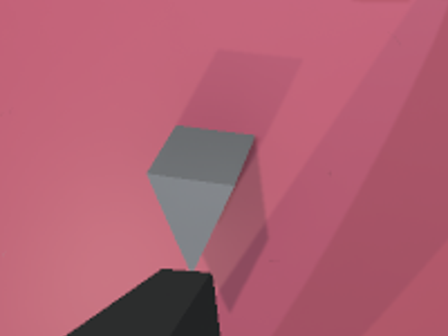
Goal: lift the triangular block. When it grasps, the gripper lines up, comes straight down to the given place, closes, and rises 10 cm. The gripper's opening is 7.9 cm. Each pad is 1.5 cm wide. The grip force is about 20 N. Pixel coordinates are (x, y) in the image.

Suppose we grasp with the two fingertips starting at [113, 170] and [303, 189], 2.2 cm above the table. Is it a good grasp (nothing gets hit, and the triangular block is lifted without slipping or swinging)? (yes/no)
yes
